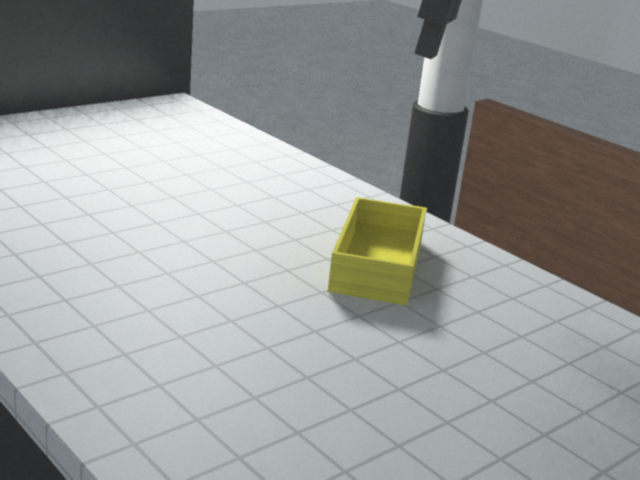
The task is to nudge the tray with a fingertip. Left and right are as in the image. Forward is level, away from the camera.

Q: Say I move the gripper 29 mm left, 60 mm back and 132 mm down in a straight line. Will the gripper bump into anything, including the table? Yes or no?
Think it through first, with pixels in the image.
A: Path of the gripper's tip: (425, 54) to (386, 187)
Height above the table: 201 mm to 69 mm
Nothing is in the way.
Answer: No
